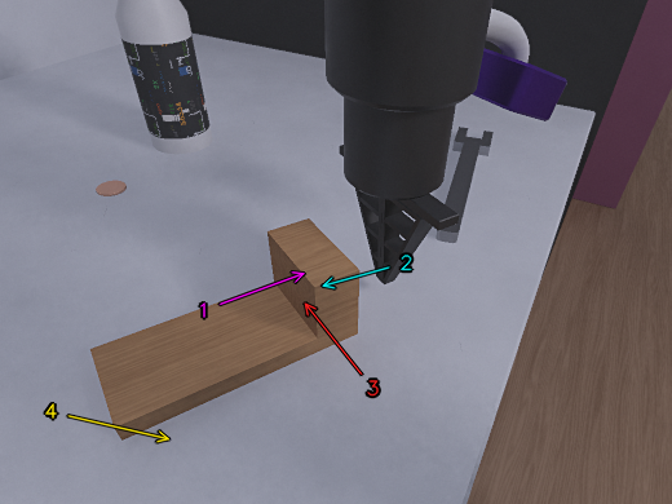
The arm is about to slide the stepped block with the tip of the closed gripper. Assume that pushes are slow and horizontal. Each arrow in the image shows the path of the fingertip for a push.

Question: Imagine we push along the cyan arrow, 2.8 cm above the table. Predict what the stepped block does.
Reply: It slides along with almost no turn.
